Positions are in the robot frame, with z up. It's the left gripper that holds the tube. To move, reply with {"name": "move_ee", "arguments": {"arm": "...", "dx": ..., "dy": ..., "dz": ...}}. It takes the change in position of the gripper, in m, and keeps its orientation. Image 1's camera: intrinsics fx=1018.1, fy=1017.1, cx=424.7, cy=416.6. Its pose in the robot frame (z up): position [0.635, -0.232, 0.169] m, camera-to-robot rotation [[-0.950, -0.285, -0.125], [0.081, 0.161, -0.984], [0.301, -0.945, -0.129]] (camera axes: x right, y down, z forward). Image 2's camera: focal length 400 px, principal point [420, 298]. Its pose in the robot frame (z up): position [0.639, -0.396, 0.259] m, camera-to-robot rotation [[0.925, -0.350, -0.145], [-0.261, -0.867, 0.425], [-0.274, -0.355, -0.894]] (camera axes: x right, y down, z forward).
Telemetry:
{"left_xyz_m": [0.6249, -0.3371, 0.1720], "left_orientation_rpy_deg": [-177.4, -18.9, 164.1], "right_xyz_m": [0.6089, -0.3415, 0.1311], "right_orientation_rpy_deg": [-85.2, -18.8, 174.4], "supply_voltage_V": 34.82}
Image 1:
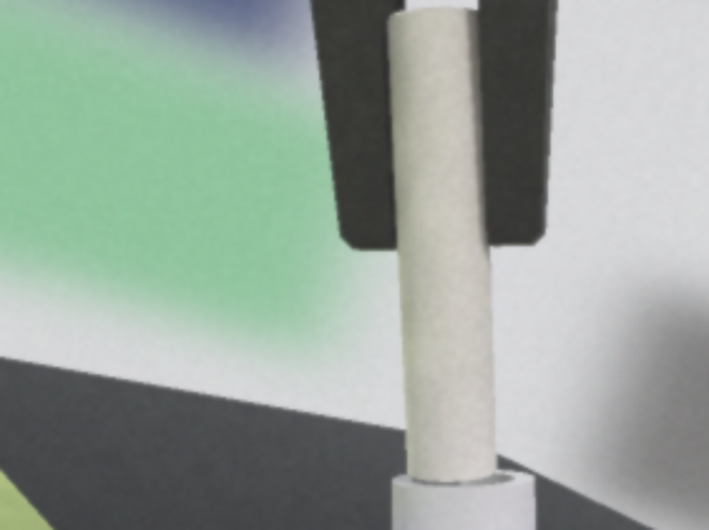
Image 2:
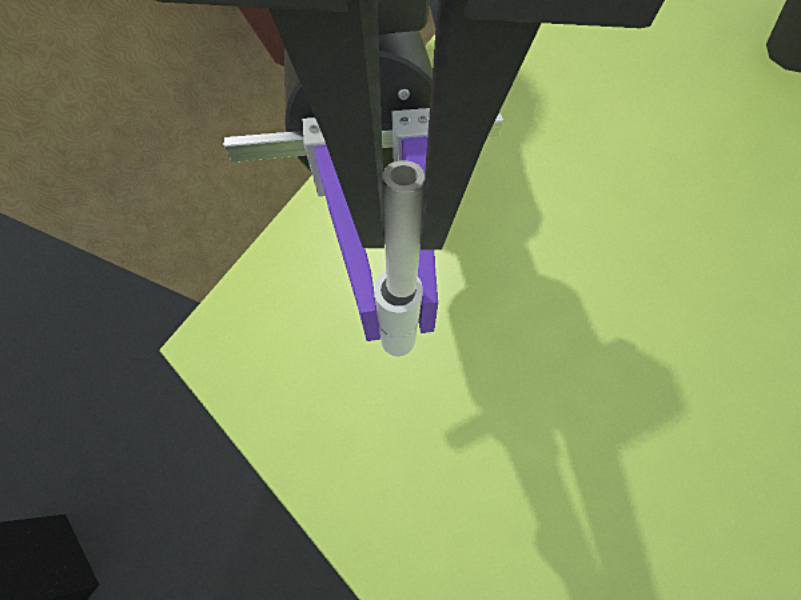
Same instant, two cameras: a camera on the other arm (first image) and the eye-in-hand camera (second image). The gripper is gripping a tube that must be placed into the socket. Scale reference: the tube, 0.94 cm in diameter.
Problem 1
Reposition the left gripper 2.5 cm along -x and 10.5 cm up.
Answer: {"name": "move_ee", "arguments": {"arm": "left", "dx": -0.0250, "dy": 0.0000, "dz": 0.1050}}
